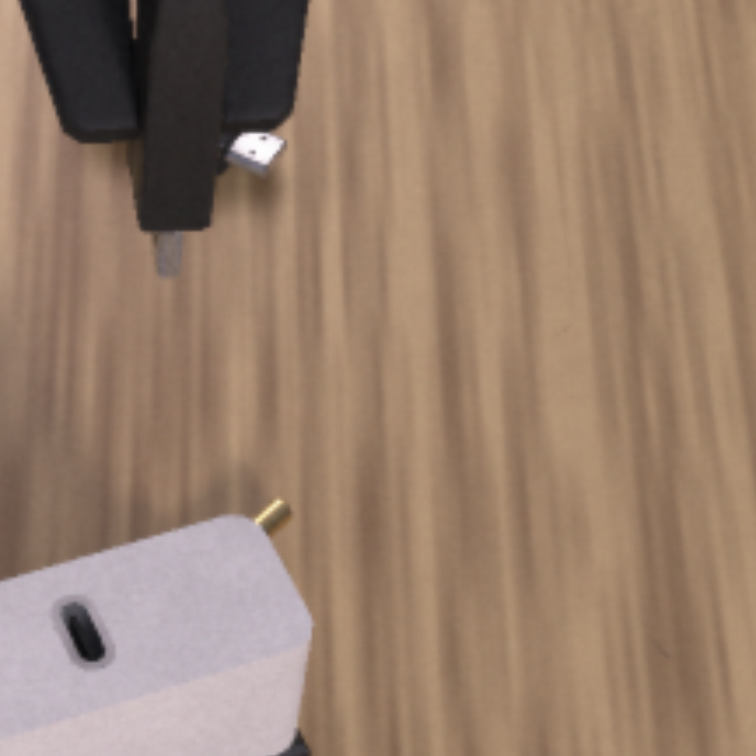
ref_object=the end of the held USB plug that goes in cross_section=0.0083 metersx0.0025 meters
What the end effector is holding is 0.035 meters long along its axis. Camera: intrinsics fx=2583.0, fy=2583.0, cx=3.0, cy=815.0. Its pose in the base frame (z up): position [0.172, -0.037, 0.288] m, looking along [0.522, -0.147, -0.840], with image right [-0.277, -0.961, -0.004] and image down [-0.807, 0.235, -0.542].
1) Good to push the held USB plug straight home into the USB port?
Not yet. Twist the held USB plug 15° counterclockwise, as seen from its back end. Shift the held USB plug 0.0066 m left and 0.0028 m to the far side. Then push it straight in.

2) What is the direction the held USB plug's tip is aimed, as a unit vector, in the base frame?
[0.00, 0.01, -1.00]

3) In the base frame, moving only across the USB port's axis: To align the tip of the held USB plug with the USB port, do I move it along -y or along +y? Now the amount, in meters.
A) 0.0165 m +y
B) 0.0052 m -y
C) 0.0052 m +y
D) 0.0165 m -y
C

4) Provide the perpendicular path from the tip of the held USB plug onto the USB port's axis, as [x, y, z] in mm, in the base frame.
[4.9, 5.2, 0.0]

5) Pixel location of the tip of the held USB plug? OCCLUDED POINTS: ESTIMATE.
[164, 249]

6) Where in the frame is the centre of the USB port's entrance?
[82, 632]

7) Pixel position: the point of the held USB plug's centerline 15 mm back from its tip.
[173, 129]

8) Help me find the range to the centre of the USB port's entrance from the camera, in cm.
30.6 cm

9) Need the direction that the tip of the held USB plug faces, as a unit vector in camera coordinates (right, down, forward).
[0.00, 0.54, 0.84]

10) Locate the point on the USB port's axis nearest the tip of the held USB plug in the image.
[97, 225]

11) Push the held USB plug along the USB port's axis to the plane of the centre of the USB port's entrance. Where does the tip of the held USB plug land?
[137, 654]
